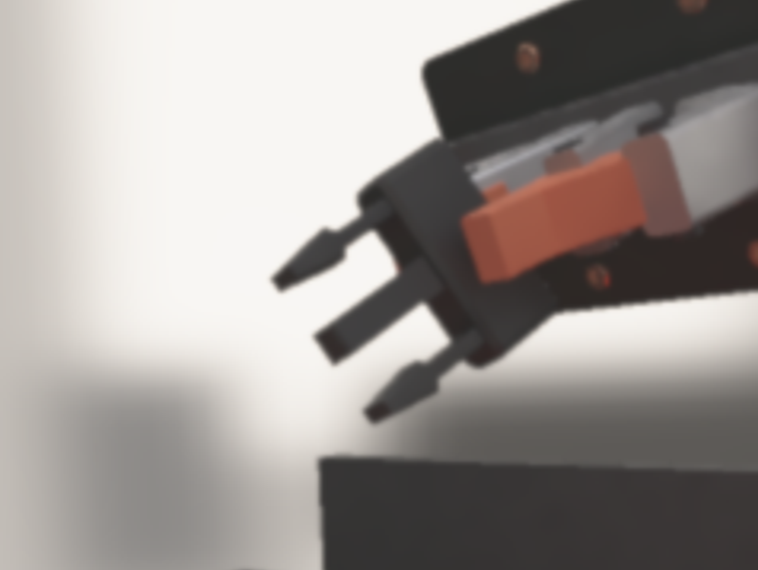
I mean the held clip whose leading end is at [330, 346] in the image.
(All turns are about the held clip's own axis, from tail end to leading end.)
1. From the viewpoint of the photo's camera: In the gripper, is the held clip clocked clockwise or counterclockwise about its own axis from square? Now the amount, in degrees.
counterclockwise, 16°
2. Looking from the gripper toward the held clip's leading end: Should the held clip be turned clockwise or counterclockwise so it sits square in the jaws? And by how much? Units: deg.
counterclockwise, 16°
